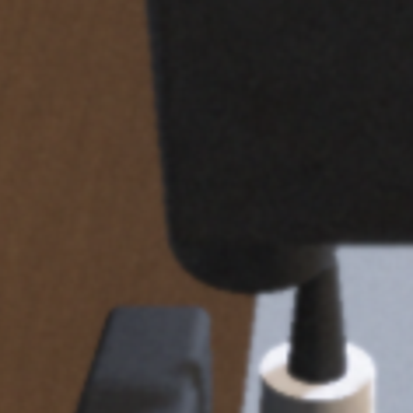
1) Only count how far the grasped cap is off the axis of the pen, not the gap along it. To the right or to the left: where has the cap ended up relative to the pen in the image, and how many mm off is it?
To the left, 5.0 mm
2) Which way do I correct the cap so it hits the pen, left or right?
right
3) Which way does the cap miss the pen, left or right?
left
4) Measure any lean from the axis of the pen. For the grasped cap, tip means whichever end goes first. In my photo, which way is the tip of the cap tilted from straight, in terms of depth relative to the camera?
Away from the camera
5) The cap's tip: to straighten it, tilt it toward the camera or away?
Toward, by 21°.
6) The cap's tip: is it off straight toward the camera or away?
Away, by 21°.
